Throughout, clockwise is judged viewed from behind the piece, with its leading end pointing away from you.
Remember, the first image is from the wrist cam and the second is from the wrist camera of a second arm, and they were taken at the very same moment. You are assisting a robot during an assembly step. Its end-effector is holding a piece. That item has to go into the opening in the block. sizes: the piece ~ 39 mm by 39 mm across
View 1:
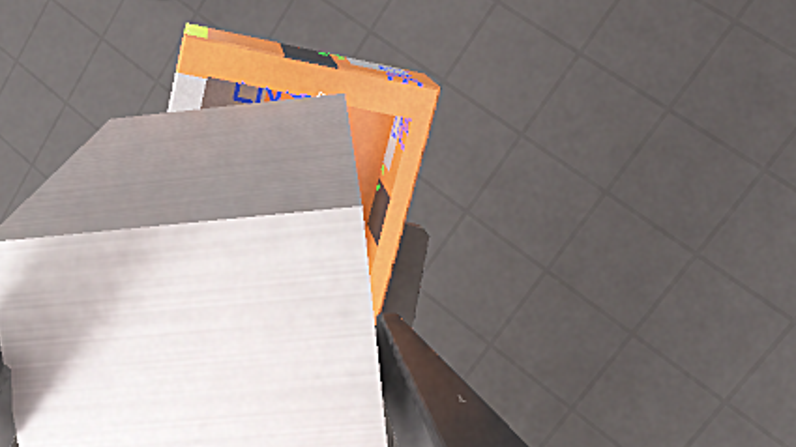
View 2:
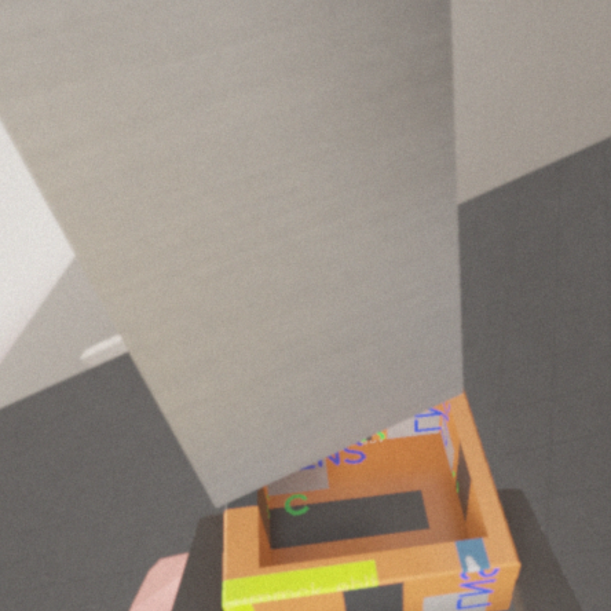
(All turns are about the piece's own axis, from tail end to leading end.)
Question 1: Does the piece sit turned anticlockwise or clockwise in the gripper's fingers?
anticlockwise
